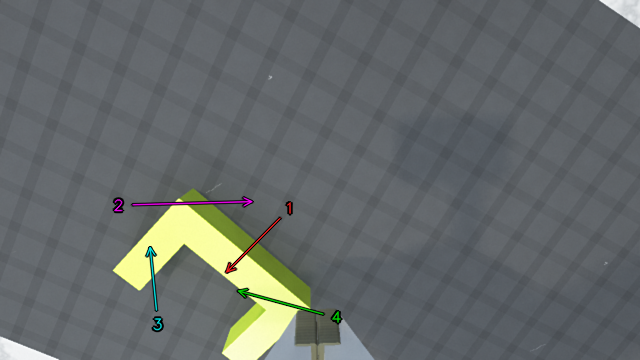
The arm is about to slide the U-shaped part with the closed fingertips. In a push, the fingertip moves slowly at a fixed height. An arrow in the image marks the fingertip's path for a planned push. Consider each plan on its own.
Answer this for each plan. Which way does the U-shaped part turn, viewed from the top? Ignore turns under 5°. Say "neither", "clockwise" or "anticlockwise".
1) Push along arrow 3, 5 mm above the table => clockwise
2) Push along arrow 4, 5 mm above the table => clockwise
